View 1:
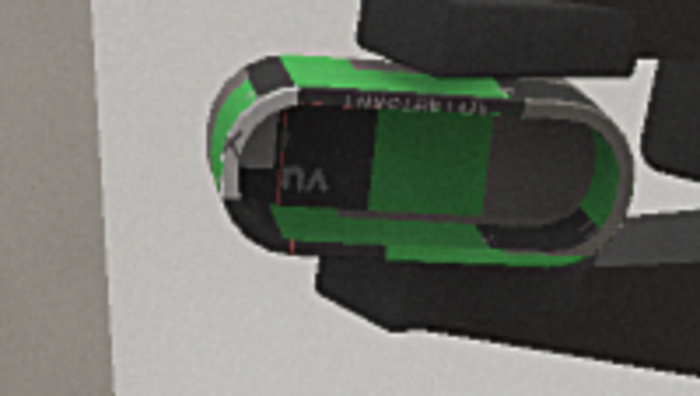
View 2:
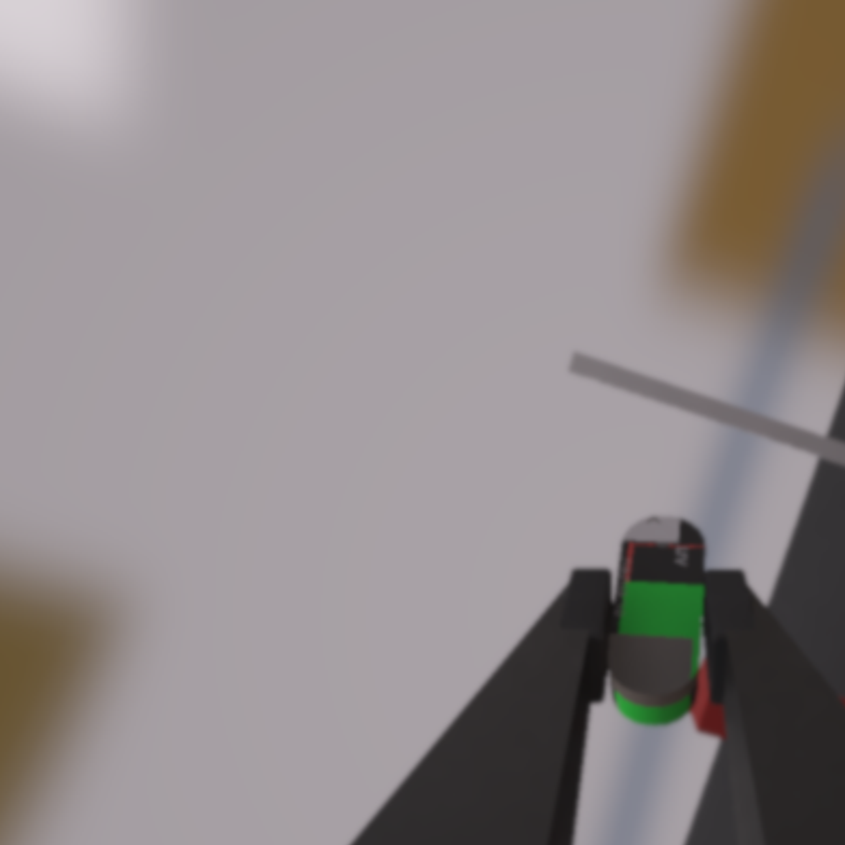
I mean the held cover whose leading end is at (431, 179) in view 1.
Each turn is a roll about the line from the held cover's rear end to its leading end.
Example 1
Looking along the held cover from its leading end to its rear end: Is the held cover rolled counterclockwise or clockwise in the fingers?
Counterclockwise

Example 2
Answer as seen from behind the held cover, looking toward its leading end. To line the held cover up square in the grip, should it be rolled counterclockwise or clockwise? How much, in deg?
4° counterclockwise

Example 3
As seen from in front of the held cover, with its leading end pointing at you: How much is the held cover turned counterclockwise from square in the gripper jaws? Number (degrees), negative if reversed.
4

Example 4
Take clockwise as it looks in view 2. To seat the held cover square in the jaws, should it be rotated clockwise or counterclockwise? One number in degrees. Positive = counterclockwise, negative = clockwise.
4
